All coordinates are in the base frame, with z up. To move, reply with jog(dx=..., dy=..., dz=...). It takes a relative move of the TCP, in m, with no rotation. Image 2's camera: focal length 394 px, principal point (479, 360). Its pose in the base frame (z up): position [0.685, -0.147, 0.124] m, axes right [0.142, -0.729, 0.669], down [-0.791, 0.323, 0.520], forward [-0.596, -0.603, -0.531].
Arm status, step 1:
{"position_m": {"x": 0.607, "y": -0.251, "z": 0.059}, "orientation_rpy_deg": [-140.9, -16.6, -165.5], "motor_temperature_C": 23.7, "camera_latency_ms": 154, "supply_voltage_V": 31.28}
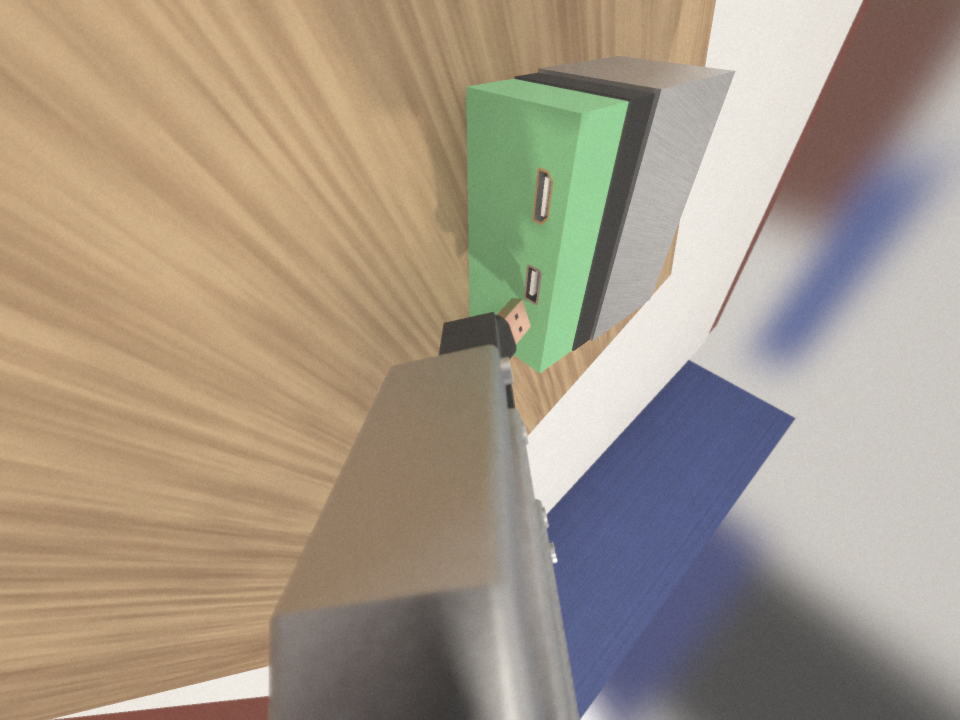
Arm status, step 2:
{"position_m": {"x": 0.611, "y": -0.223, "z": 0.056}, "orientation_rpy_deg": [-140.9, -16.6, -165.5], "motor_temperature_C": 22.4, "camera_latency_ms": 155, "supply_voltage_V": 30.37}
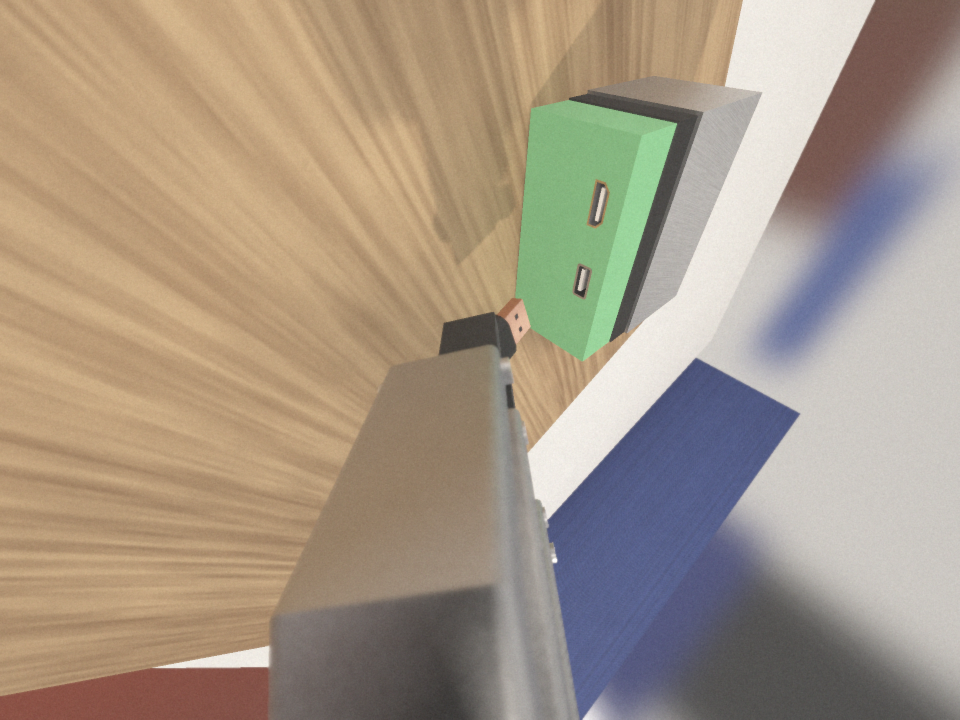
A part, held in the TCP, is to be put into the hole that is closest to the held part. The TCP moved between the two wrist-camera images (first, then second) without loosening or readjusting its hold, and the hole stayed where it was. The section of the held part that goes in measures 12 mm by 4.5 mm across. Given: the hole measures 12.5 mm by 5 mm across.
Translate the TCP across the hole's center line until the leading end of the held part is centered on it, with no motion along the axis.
jog(dx=-0.002, dy=0.000, dz=0.001)

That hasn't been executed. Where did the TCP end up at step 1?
{"x": 0.607, "y": -0.251, "z": 0.059}

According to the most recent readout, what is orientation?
[-140.9, -16.6, -165.5]
